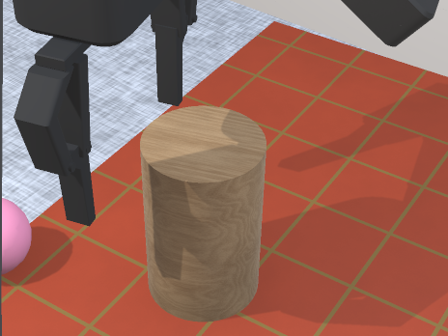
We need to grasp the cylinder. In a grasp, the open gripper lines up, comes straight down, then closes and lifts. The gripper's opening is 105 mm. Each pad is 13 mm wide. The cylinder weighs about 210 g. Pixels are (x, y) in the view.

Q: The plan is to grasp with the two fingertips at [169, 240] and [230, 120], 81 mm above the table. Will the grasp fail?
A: No
